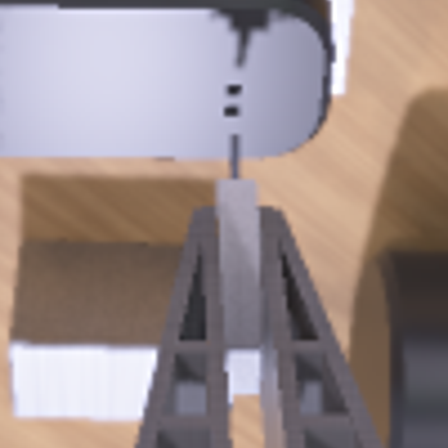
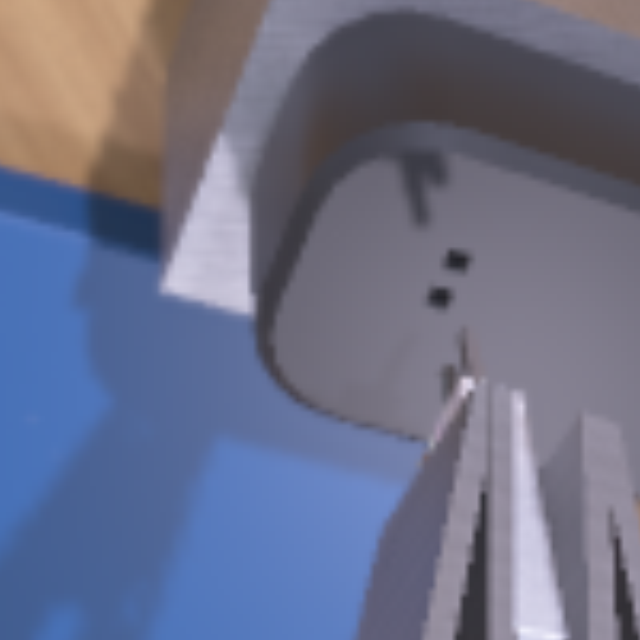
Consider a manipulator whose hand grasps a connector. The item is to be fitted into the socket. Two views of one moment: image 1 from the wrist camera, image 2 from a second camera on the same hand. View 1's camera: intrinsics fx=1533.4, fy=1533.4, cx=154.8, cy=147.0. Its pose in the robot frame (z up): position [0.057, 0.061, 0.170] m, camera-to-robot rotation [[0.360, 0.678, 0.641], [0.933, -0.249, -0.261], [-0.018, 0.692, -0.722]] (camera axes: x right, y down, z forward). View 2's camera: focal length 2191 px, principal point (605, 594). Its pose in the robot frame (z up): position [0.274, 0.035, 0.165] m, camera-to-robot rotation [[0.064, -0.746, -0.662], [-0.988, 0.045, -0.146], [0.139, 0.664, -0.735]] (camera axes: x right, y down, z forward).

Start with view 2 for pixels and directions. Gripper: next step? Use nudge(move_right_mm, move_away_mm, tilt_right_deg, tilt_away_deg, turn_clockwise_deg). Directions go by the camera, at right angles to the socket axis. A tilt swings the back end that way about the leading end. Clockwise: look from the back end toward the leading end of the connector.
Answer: nudge(0.1, -0.2, 0, 0, 0)

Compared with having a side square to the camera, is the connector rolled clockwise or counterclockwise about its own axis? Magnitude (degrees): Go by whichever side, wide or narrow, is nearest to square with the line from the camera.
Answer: Can't tell exactly from this view: somewhere between 49° clockwise and 19° clockwise. I'd look again from closer, or from another side.
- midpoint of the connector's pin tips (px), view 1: (234, 148)
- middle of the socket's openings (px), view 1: (232, 100)
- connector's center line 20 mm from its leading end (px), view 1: (237, 271)
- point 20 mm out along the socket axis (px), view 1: (236, 213)
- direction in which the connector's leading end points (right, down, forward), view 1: [0.02, -0.69, 0.72]
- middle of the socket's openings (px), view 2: (447, 280)
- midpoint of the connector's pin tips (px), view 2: (457, 352)
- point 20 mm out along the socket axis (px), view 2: (472, 441)
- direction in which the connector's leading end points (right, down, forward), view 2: [-0.14, -0.66, 0.74]
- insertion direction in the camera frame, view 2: [-0.14, -0.66, 0.73]
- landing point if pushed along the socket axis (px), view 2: (447, 282)
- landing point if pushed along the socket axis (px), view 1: (232, 99)
